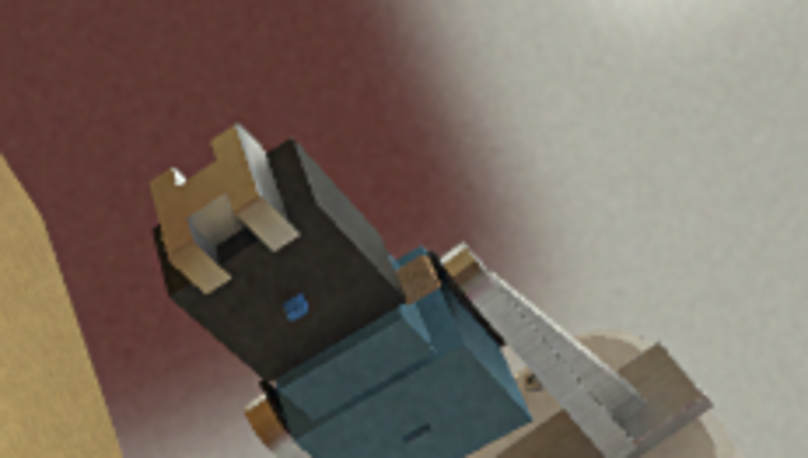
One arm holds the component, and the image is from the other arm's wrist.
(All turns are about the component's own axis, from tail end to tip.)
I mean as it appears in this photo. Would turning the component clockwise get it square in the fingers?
No
